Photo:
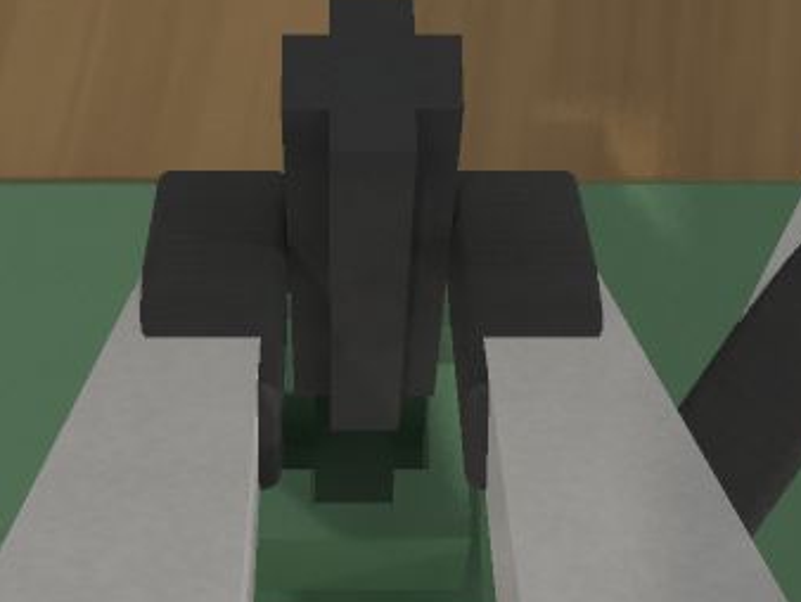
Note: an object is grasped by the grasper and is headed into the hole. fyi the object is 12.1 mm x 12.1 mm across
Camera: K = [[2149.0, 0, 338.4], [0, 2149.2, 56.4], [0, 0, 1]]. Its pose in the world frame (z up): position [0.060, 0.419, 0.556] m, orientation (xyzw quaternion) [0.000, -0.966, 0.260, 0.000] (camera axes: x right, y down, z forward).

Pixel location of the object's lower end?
(364,364)
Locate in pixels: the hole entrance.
(354,429)
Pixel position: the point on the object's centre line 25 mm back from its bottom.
(367,240)
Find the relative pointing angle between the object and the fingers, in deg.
53
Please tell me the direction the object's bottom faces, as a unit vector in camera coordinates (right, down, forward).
[0.00, 0.51, 0.86]
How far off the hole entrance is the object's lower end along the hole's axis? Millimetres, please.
16.0 mm
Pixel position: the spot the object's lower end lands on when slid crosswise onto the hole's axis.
(356,364)
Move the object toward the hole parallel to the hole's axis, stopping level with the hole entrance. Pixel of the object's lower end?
(362,428)
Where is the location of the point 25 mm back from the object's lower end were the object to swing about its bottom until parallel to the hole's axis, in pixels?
(367,242)
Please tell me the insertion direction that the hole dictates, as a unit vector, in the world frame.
[0.00, 0.00, -1.00]
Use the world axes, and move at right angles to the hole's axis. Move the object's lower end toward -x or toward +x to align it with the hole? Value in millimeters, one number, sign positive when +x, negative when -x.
0.7
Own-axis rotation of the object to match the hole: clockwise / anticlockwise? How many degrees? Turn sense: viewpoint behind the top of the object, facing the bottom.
0 degrees
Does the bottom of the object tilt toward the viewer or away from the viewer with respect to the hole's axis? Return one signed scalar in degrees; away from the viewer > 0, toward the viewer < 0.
0
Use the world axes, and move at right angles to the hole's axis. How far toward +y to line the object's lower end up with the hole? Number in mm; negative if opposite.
0.0
